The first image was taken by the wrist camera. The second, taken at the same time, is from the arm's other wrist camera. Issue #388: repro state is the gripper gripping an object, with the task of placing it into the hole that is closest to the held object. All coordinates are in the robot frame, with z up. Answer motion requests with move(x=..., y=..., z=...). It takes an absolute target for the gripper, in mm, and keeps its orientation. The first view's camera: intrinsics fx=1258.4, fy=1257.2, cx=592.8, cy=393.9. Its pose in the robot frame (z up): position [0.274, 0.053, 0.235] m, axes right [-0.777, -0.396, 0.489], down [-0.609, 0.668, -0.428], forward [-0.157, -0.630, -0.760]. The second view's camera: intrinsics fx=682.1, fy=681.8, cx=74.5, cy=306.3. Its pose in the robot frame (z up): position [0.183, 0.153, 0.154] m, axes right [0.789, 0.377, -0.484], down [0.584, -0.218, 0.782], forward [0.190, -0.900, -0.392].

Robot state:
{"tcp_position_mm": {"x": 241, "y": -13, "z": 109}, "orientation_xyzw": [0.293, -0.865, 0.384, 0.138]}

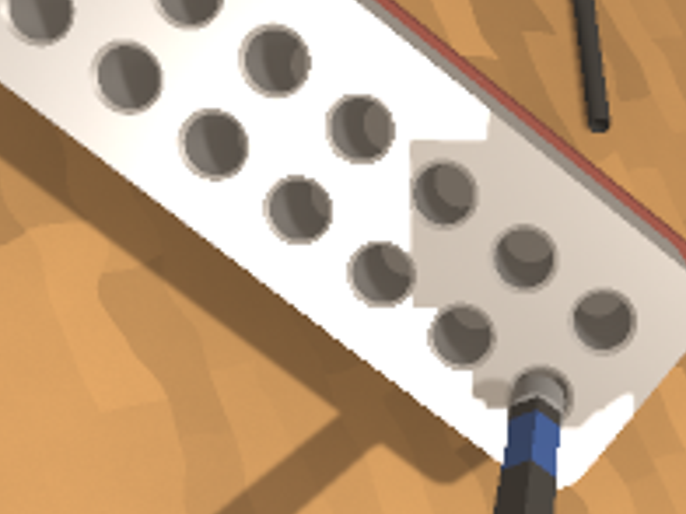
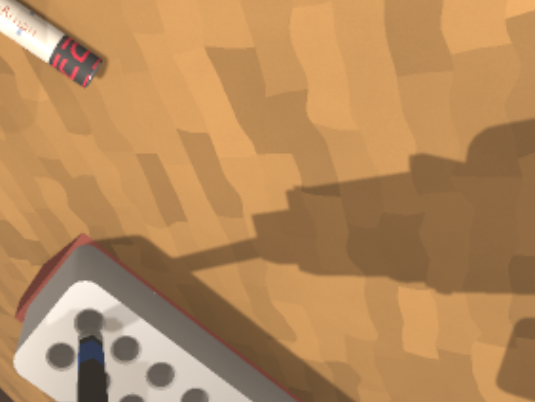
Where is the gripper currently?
{"x": 241, "y": -13, "z": 109}
